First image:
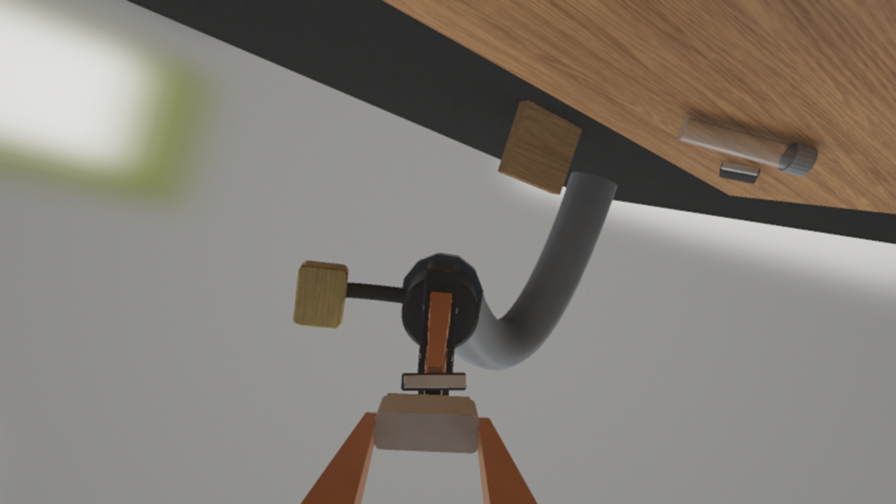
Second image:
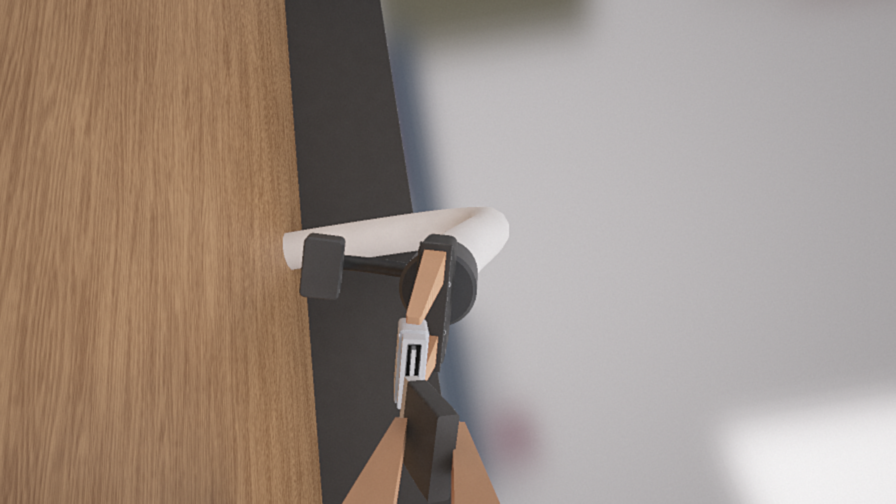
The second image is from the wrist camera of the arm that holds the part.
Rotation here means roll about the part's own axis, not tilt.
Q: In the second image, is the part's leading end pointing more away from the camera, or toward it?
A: Away

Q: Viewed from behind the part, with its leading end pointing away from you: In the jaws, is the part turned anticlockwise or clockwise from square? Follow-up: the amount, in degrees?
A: Clockwise, 2.8°
